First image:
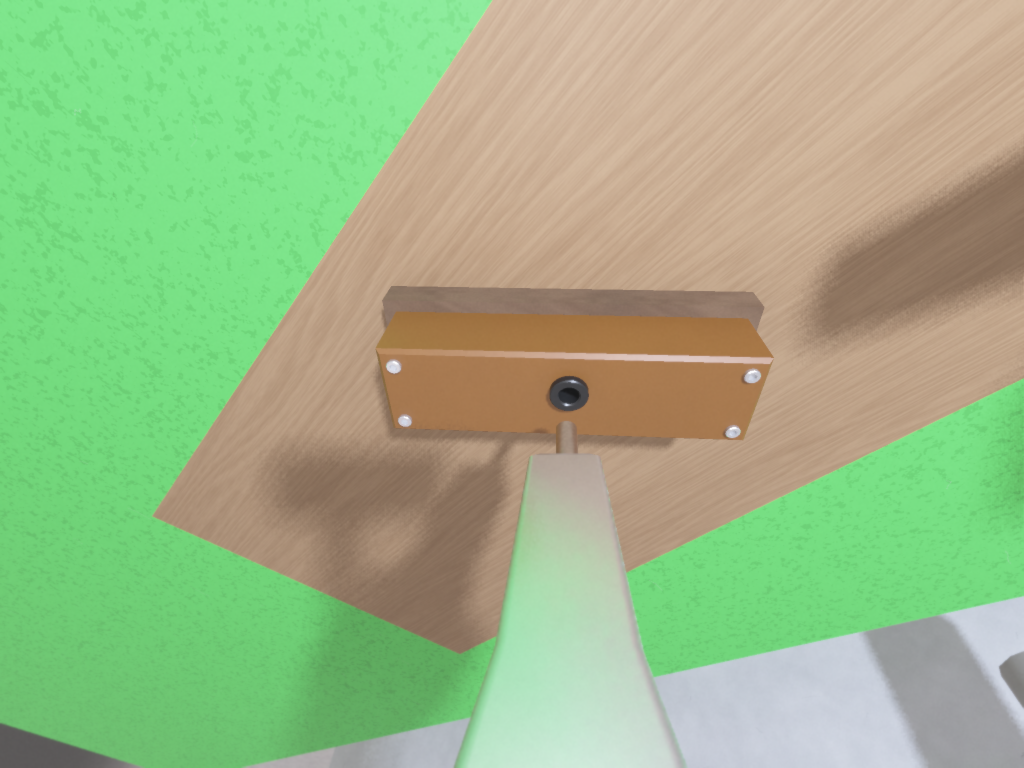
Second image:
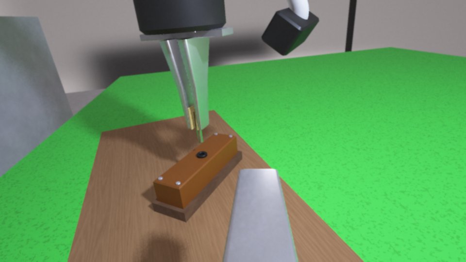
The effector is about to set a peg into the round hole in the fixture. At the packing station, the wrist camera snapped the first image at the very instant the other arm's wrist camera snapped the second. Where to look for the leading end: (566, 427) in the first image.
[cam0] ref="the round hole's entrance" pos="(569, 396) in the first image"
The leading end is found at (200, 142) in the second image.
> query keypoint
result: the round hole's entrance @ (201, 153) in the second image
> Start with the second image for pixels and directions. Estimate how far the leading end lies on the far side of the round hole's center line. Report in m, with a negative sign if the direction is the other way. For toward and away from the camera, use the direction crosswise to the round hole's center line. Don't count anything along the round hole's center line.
+0.0009
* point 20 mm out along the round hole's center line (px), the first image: (570, 441)
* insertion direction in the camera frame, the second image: [0.08, 0.91, 0.41]
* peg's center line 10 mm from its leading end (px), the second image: (199, 134)
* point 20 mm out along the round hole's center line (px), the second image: (199, 138)
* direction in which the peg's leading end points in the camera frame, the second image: [0.08, 0.91, 0.41]
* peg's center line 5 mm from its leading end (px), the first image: (566, 438)
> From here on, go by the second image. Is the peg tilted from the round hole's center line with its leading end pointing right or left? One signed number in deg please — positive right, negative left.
0
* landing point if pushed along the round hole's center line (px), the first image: (565, 397)
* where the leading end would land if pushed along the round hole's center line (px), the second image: (202, 153)
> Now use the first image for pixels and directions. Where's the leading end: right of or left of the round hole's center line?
left
